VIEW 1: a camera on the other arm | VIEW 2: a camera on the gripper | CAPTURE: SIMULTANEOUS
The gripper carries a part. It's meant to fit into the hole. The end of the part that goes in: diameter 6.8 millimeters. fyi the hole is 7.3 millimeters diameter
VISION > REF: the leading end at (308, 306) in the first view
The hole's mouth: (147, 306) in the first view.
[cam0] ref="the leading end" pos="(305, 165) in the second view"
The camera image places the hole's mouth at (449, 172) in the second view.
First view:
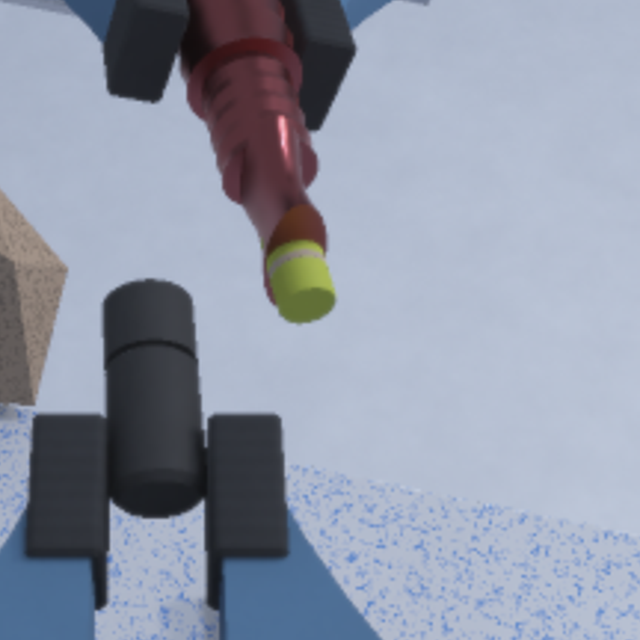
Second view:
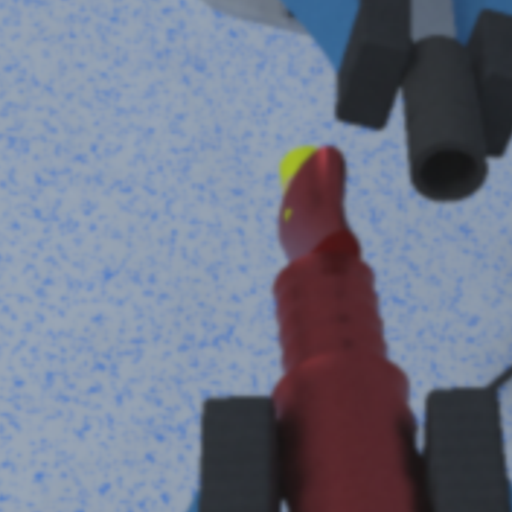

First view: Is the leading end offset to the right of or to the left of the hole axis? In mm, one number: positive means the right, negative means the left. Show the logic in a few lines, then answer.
Leading end at (308, 306), hole at (147, 306)
Gap along the axis ≈ 0.9 mm
Pushed straight in, it lands at (309, 312)
Its miss has a component of 159.9 px to the right
Scale that way ≈ 8.99 px/mm
Offset = 159.9 / 8.99 = 17.8 mm
Answer: 17.8
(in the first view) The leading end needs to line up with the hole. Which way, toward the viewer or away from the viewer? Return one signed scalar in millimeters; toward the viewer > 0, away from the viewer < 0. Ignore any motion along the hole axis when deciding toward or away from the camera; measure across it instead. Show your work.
The first view: leading end at (308, 306), hole at (147, 306)
The second view: leading end at (305, 165), hole at (449, 172)
Let g be the gap along the axis, d the offset away from the first view's camera, and s the offset to the right in the first view
s ≈ 17.8 mm
In the first view it looks -1.0 mm out along the axis: 0.81 g - 0.58 d + 0.05 s = -1.0
In the second view it looks -3.4 mm out along the axis: 0.64 g + 0.66 d - 0.39 s = -3.4
Solving: g = 0.9 mm, d = 4.5 mm
Answer: 4.5
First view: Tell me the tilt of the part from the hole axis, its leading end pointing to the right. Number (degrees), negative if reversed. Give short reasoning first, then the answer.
Leading end at (308, 306)
50 mm back along its center line: (224, 15)
If it were straight, that would be at (265, 1)
The difference has a component of 41.6 px to the left
At about 7.51 px/mm, that's 41.6 / 7.51 = 5.5 mm
Its tail end leans asin(5.5 / 50) = 6° that way, so its leading end points to the right
Answer: 6
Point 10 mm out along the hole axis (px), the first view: (143, 235)
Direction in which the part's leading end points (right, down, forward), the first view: [0.16, 0.82, -0.54]
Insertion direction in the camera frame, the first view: [0.05, 0.85, -0.52]
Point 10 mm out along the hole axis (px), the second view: (455, 225)
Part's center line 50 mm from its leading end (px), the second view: (356, 504)
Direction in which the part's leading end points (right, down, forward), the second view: [-0.12, -0.78, 0.61]
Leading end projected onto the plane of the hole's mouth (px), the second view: (305, 160)
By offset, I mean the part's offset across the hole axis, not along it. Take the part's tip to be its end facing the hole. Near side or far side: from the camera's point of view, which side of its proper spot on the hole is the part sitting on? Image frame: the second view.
Near side
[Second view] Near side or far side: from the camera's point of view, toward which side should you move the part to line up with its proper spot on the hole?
Far side
